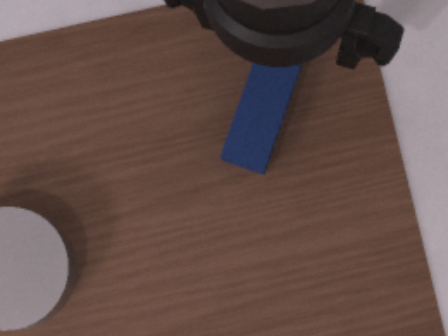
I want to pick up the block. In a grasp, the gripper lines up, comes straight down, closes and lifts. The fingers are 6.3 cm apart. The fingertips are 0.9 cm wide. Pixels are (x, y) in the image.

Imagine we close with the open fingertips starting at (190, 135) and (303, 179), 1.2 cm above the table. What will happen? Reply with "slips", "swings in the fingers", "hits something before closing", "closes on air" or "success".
success
